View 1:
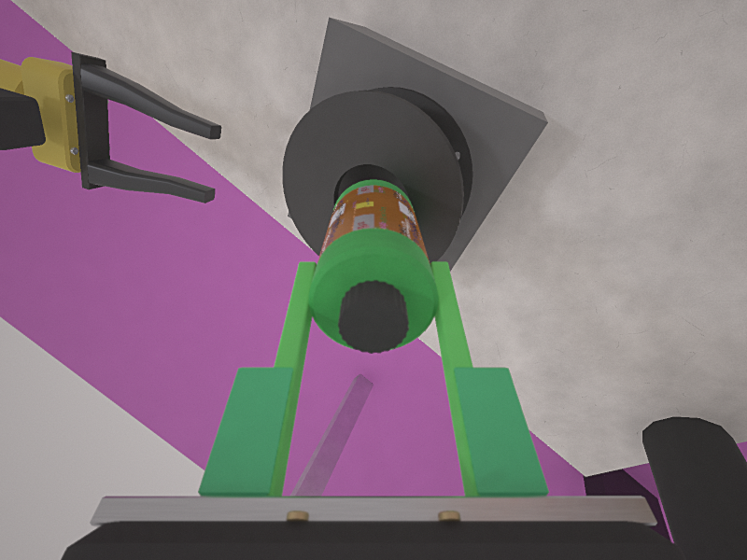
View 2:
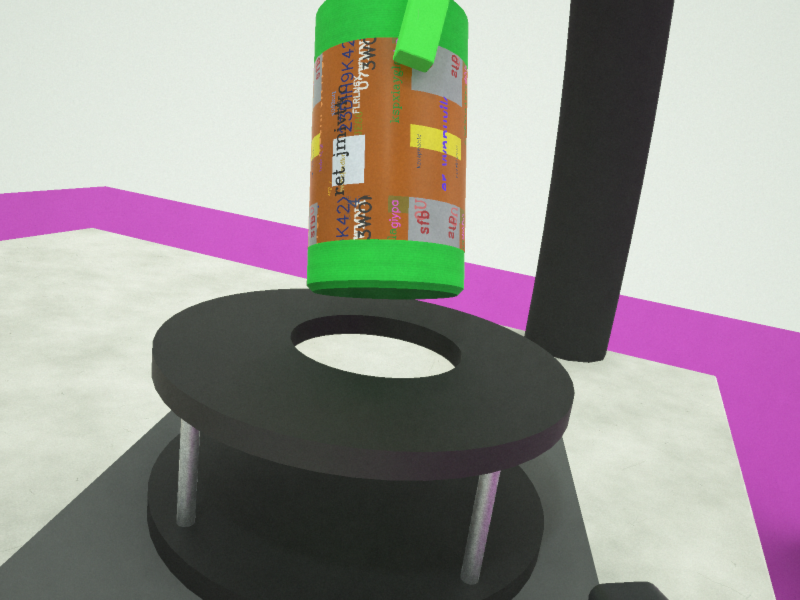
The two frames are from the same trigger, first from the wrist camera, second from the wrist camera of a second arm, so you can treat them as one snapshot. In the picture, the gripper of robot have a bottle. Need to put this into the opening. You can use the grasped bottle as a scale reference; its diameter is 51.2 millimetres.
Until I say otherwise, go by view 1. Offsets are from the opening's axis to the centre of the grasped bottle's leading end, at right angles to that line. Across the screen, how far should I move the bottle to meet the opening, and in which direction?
7 mm to the left

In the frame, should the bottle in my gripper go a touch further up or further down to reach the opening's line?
up

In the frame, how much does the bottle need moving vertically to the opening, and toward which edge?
2 mm, toward the top edge

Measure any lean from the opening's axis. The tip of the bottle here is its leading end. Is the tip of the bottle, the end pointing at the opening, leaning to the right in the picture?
No
